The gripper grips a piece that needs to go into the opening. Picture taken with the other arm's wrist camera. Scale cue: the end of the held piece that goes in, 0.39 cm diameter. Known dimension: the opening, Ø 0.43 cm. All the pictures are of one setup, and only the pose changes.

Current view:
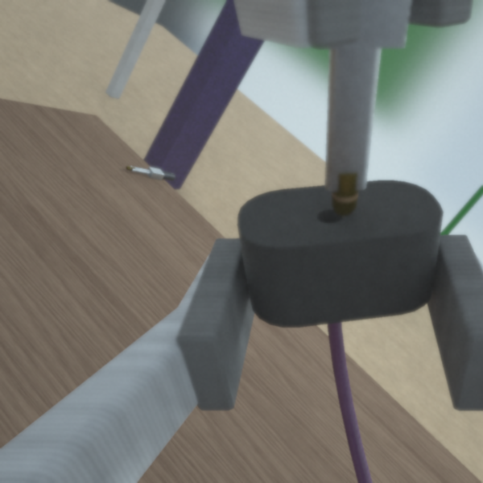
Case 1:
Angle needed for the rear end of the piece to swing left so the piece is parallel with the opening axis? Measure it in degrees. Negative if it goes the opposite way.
4

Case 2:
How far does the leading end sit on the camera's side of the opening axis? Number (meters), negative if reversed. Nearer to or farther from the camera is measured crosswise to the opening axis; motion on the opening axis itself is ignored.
0.0004

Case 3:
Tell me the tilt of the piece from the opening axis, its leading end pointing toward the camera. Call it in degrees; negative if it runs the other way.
-6
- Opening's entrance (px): [330, 216]

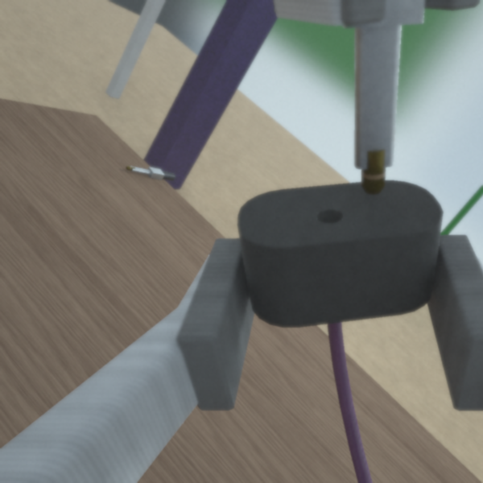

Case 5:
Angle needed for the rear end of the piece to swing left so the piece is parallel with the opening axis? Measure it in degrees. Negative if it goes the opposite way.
0

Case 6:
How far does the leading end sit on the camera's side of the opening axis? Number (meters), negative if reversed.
-0.0053

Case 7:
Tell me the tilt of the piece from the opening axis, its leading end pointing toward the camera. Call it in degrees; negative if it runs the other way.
0
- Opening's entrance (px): [330, 216]

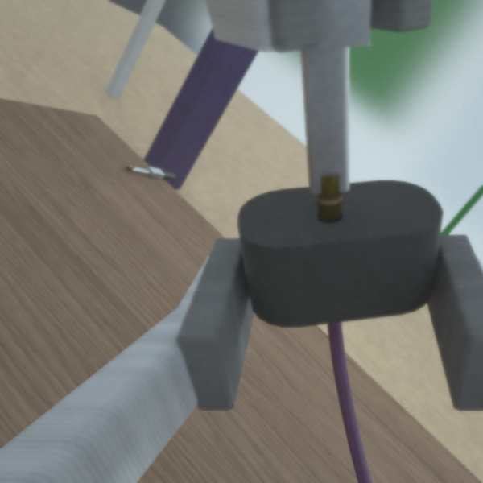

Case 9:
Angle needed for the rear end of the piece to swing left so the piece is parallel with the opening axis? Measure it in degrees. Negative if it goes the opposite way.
0

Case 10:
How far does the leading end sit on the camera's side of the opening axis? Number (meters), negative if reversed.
0.0000

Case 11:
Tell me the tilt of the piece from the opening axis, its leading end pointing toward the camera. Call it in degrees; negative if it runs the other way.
0
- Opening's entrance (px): [330, 216]

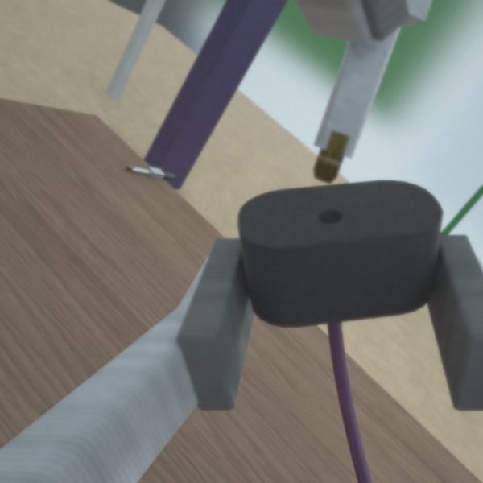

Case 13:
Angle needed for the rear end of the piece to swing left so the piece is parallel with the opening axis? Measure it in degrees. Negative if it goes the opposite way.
22

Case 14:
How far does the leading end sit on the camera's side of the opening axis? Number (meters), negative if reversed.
-0.0013

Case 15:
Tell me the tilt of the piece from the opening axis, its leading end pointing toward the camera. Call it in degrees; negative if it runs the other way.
17
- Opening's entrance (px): [330, 216]

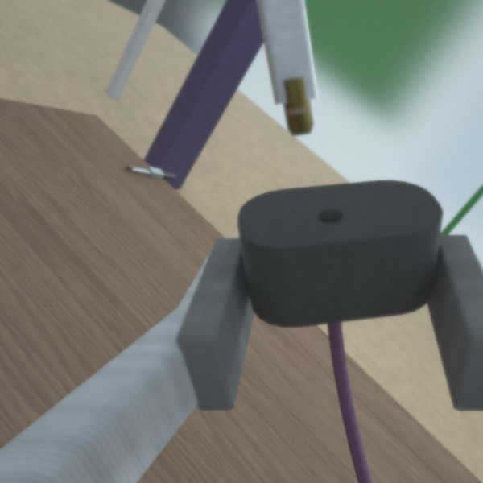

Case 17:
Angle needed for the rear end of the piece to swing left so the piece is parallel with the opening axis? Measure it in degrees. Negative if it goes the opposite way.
-6

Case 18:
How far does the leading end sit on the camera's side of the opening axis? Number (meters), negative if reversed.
-0.0014

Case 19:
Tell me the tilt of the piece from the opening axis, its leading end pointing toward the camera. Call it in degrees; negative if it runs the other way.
14
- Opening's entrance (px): [330, 216]

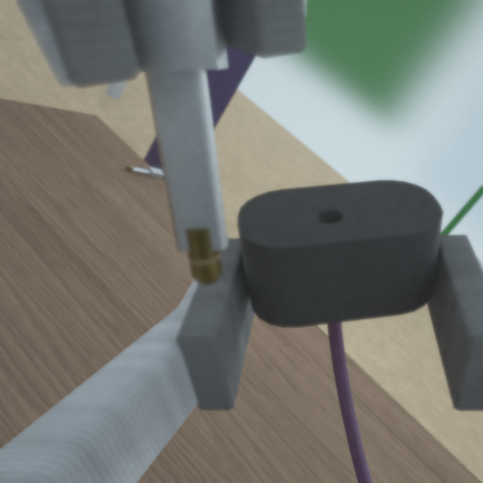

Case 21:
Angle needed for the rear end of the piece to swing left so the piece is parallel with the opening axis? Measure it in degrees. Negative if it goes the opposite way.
2

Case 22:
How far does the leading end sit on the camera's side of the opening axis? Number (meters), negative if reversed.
0.0132

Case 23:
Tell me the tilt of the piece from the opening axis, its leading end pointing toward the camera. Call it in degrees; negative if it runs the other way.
11
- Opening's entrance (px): [330, 216]

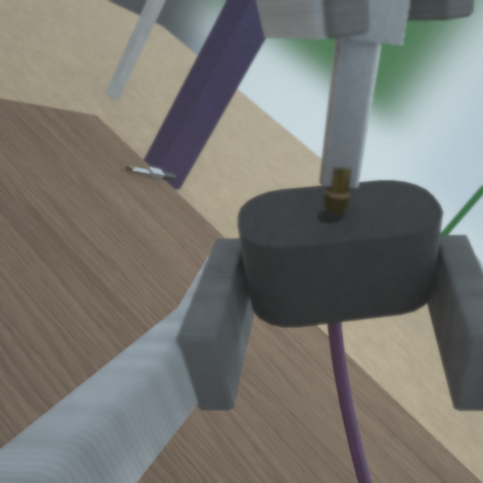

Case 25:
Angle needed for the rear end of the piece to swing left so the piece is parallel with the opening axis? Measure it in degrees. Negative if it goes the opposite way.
8

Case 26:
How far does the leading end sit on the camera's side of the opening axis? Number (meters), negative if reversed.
-0.0009

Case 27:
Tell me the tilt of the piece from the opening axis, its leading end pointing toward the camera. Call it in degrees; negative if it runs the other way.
6
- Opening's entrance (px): [330, 216]

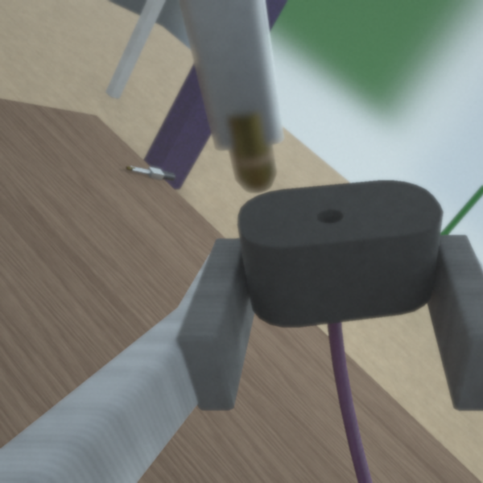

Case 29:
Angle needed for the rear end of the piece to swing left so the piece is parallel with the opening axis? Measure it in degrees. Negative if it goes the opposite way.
-2

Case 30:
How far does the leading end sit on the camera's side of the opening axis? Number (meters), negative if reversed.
0.0208

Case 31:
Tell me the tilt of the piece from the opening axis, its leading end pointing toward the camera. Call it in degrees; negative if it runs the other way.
-4
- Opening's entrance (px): [330, 216]
